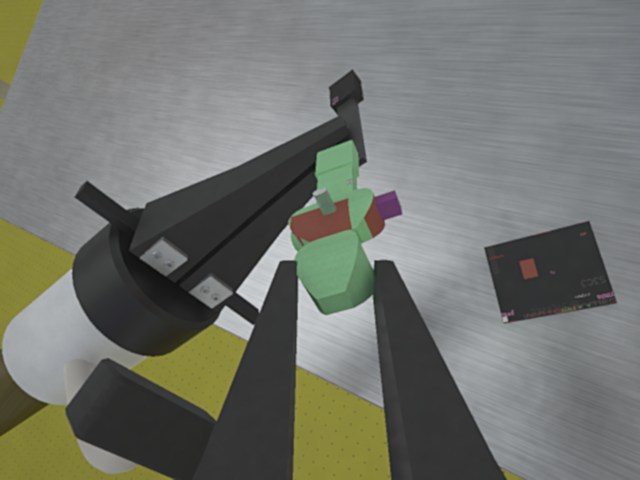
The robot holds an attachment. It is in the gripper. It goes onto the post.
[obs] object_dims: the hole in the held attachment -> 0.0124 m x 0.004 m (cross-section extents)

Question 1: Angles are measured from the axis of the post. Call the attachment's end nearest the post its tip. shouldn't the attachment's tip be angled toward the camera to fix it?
yes
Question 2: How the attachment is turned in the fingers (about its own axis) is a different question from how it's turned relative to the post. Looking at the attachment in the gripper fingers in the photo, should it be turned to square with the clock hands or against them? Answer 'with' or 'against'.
with
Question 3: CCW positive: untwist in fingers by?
-23°
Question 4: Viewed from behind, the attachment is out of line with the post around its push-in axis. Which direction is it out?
Clockwise
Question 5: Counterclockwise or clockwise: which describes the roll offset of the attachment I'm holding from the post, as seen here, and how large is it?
Clockwise, 15°.
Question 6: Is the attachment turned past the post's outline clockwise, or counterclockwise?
clockwise
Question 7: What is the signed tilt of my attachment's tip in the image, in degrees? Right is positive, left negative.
2°
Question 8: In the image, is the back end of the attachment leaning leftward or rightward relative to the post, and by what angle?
Leftward, 2°
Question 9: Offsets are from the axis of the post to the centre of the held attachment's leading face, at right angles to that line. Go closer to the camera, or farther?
Farther.
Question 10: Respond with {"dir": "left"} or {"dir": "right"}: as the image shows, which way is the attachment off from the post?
{"dir": "left"}
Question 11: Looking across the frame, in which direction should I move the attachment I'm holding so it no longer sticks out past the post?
To the right.
